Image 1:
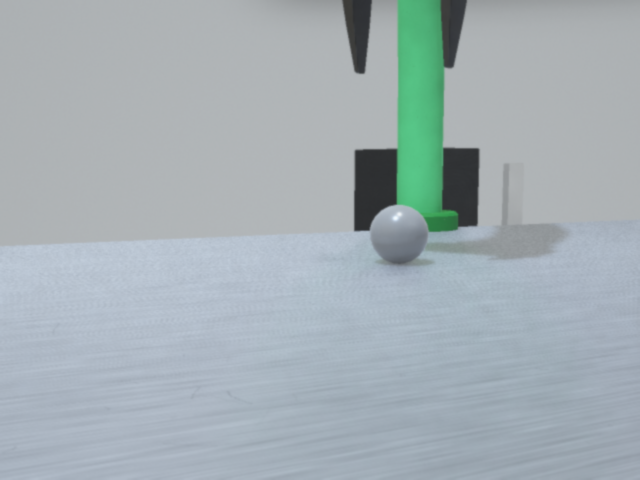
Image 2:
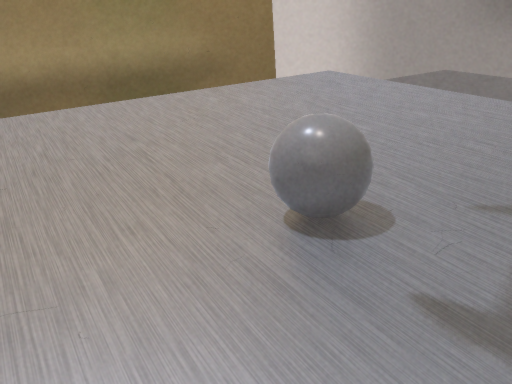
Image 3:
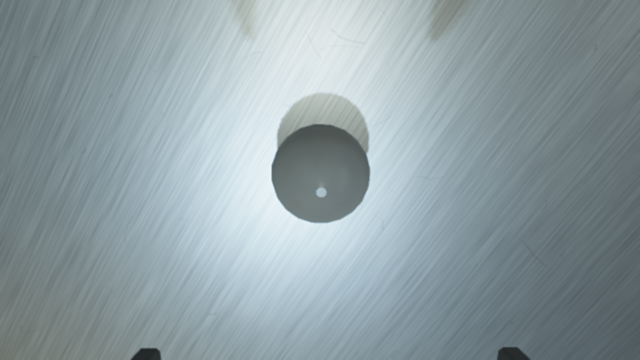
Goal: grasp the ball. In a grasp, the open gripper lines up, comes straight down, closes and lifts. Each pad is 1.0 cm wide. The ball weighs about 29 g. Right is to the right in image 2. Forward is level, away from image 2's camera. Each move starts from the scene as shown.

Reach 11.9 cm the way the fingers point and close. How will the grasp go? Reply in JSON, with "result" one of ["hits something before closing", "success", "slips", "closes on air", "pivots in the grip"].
{"result": "success"}

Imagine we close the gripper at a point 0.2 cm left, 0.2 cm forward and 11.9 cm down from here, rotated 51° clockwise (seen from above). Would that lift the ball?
Yes.

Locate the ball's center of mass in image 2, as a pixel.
(320, 165)

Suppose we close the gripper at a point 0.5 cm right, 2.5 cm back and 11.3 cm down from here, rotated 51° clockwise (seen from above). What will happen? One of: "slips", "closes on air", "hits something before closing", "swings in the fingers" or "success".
closes on air

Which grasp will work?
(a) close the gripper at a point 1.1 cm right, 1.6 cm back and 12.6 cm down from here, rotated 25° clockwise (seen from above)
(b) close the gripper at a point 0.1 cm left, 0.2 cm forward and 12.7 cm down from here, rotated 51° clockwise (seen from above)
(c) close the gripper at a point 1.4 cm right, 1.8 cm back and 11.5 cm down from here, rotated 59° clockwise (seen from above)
(b)

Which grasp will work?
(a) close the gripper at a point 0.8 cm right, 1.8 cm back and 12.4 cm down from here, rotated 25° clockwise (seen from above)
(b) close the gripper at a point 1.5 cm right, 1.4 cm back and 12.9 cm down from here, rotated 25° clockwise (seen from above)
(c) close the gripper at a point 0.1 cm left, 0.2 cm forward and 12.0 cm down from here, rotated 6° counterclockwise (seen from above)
(c)

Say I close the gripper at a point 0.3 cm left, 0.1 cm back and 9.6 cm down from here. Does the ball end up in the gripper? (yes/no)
no
